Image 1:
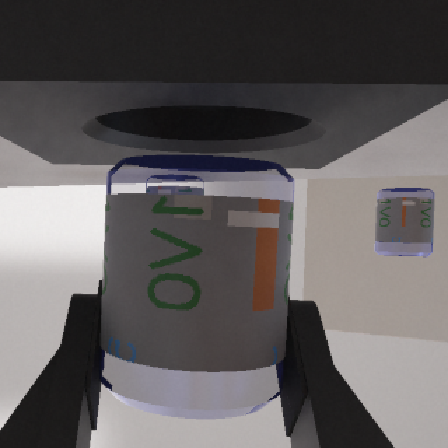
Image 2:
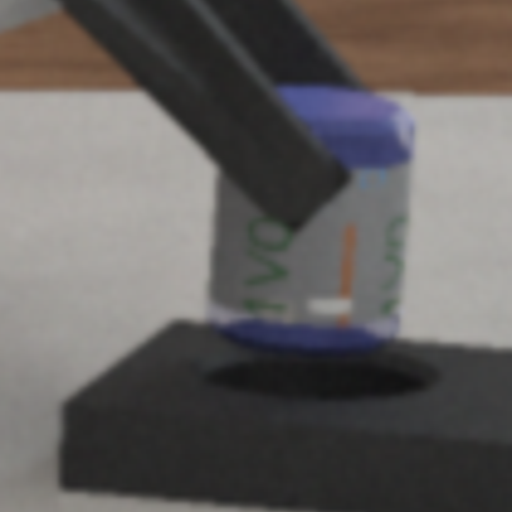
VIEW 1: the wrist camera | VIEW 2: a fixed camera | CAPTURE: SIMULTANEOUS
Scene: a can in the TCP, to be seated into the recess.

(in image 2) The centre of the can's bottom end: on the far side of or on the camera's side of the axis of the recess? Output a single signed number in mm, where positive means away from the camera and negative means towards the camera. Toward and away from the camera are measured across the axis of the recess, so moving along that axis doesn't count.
0.4

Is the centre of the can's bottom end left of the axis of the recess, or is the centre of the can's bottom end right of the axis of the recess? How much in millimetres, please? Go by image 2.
2.2 mm left

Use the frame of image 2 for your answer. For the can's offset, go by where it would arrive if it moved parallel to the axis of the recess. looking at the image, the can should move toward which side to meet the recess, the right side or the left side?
the right side

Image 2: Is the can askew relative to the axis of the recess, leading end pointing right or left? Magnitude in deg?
2 degrees left

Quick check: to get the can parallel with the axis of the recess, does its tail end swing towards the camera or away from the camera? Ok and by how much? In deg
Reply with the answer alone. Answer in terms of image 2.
1 degree away

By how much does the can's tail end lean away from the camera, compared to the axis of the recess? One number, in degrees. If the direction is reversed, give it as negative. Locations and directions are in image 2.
-1
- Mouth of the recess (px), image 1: (201, 134)
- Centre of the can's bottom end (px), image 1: (200, 164)
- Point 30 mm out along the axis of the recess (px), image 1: (195, 324)
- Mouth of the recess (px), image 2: (315, 370)
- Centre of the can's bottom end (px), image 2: (301, 336)
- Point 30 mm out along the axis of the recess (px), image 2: (324, 171)
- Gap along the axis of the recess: 5.0 mm
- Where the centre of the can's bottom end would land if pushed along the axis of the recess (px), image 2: (300, 369)
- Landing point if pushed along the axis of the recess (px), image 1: (201, 131)

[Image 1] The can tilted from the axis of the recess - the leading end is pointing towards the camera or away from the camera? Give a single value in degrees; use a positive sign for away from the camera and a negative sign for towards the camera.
-2

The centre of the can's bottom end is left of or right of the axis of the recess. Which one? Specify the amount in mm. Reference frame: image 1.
0.1 mm left
